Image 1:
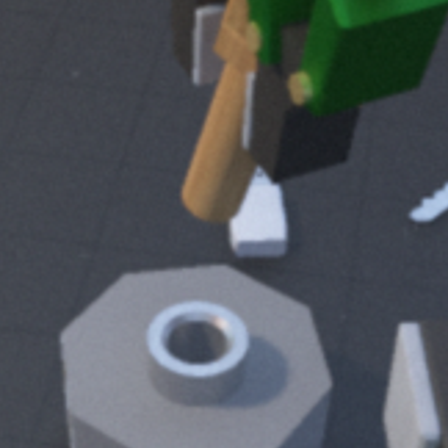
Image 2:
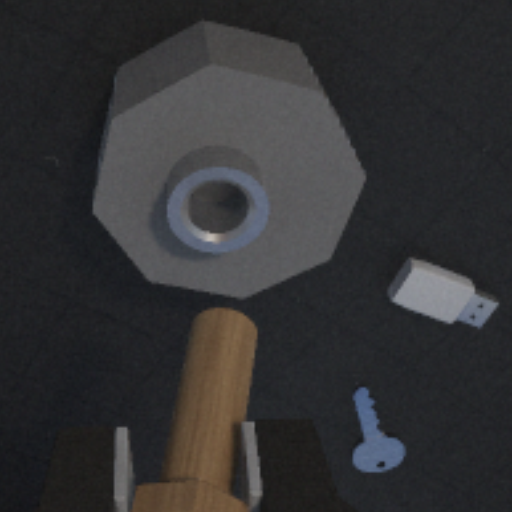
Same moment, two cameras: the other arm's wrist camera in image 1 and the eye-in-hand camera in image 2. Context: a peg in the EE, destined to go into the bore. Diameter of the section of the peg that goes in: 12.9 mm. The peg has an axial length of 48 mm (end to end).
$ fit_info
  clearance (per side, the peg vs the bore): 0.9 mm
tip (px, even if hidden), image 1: (210, 203)
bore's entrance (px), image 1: (197, 337)
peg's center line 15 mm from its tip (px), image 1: (229, 153)
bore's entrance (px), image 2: (218, 211)
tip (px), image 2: (225, 325)
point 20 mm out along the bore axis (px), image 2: (224, 258)
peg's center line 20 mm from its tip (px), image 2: (210, 406)
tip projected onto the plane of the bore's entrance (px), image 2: (212, 214)
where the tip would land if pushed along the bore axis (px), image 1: (203, 340)

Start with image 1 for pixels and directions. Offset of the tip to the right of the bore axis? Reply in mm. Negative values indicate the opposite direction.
1.3

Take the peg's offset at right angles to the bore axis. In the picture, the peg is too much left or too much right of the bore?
Too much right

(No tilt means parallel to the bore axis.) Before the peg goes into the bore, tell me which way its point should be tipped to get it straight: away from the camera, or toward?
Toward

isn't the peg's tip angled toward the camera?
no

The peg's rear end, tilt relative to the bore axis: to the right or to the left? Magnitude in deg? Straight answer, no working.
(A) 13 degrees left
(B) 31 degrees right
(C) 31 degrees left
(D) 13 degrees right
D

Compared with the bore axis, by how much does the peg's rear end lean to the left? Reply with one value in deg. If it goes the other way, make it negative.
-13

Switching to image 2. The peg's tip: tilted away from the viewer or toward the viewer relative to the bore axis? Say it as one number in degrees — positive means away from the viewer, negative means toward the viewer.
-7

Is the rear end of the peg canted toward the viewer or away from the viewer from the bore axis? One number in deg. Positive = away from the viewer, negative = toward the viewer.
7
